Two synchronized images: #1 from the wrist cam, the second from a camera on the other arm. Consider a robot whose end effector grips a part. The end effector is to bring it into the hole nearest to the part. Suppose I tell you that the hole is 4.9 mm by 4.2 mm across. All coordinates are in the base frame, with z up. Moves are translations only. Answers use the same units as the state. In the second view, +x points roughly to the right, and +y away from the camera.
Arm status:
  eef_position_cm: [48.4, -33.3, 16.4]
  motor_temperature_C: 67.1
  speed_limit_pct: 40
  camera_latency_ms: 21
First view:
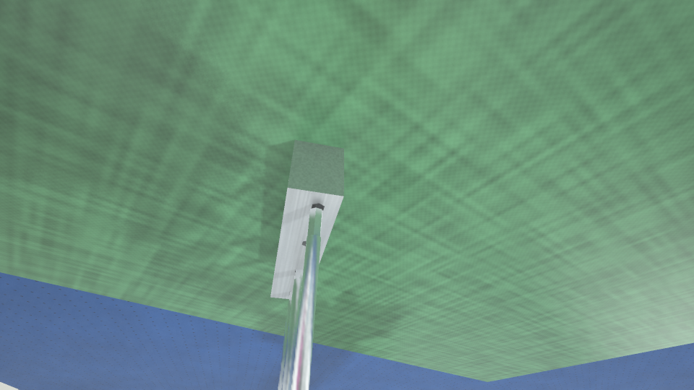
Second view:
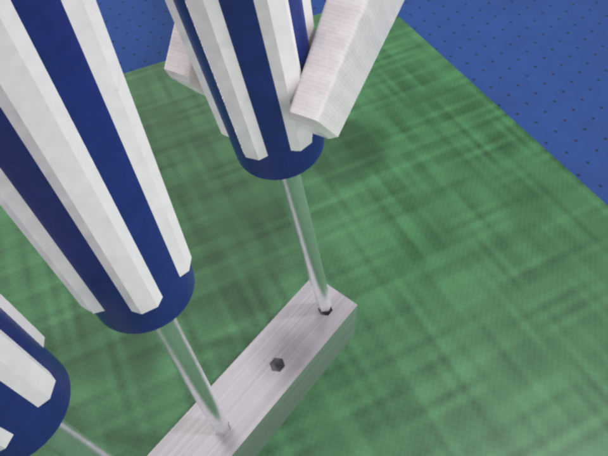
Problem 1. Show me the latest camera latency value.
21 ms
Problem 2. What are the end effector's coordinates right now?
[48.4, -33.3, 16.4]
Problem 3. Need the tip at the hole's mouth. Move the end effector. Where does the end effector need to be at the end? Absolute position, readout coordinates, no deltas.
[48.4, -33.4, 16.3]
